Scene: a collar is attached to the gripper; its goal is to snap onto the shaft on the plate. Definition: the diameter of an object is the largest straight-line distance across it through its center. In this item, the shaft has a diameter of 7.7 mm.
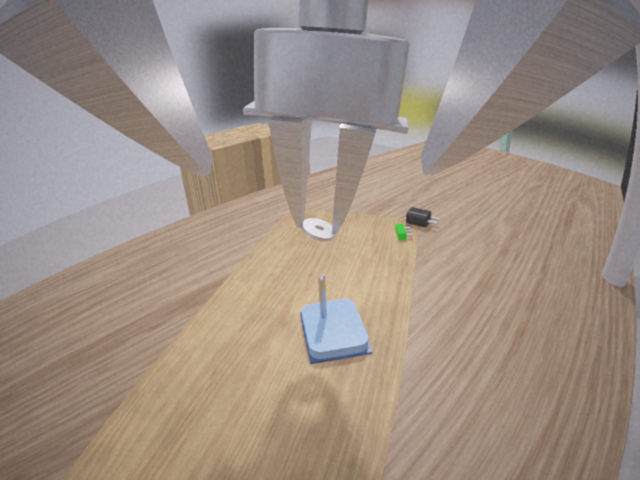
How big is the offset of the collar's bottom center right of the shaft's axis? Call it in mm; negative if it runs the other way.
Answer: -1.0
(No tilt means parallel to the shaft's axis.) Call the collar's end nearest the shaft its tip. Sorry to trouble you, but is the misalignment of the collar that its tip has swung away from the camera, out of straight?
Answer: Yes
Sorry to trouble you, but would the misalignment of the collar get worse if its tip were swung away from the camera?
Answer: Yes
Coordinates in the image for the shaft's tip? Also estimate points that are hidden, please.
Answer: (321, 276)
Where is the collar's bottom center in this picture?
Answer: (318, 231)
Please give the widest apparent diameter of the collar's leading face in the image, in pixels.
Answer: 34 px
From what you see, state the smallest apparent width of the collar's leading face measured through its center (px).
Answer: 17 px
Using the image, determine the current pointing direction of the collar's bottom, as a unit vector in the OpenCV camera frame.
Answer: [-0.29, 0.79, 0.54]
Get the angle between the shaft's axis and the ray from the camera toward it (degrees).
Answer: 56°
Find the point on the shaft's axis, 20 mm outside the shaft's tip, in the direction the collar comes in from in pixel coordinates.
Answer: (320, 259)
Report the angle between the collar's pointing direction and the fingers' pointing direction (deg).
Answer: 15°
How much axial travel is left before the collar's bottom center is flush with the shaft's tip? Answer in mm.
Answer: 50.0 mm
